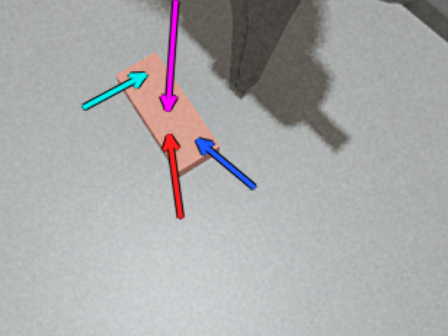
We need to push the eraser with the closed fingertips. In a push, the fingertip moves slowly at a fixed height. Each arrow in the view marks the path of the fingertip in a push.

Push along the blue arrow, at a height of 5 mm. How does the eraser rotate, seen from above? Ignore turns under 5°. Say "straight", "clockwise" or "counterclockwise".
straight
